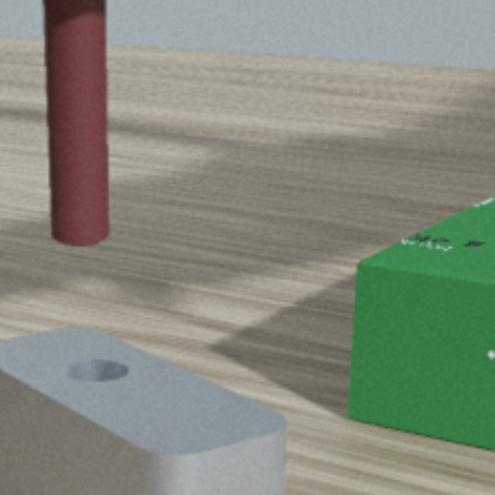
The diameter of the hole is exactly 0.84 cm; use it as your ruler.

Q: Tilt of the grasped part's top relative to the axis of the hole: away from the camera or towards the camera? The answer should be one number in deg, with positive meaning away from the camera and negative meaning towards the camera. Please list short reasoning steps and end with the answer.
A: If it were straight, the grasped part would be seen about 76° from end-on
It's seen about 69° from end-on
Its top leans 76 - 69 = 7° towards the camera, so its tip points away from the camera
Answer: -7
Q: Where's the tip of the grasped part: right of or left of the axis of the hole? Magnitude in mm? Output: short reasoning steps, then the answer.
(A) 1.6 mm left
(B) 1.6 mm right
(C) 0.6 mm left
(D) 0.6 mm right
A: Tip at (80, 236), hole at (95, 370)
Gap along the axis ≈ 17.4 mm
Pushed straight in, it lands at (82, 373)
Its miss has a component of 13.0 px left
Scale that way ≈ 7.95 px/mm
Offset = 13.0 / 7.95 = 1.6 mm
Answer: A
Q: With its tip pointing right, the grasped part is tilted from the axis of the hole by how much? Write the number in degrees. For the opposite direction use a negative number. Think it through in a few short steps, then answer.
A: Tip at (80, 236)
20 mm back along its center line: (76, 69)
If it were straight, that would be at (77, 65)
The difference has a component of 1.2 px left
At about 8.74 px/mm, that's 1.2 / 8.74 = 0.1 mm
Its top leans asin(0.1 / 20) = 0° that way
Answer: 0
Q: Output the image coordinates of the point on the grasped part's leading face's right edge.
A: (109, 235)
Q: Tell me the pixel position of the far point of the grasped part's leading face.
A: (80, 226)
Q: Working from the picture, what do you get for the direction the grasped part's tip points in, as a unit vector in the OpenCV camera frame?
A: [0.03, 0.87, 0.50]
